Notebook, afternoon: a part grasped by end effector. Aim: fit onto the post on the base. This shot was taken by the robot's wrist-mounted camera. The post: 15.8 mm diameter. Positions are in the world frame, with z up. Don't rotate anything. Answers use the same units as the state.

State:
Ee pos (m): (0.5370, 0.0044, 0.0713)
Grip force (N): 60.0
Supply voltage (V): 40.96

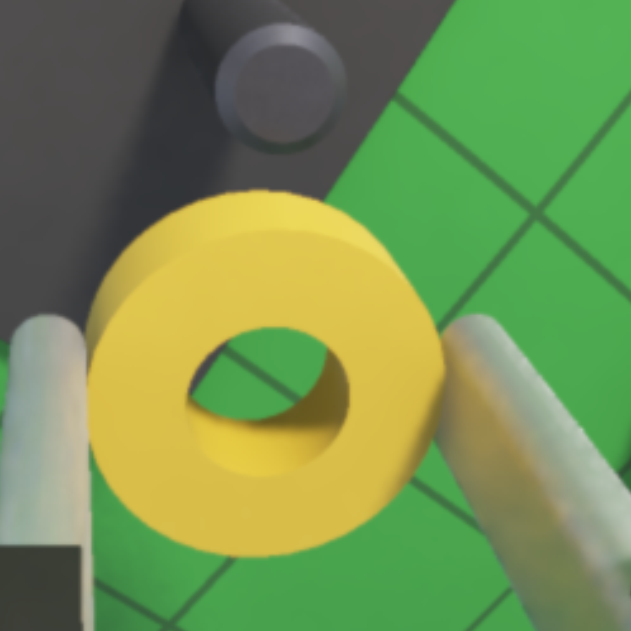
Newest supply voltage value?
40.96 V
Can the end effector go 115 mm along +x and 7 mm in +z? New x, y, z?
(0.6520, 0.0044, 0.0783)
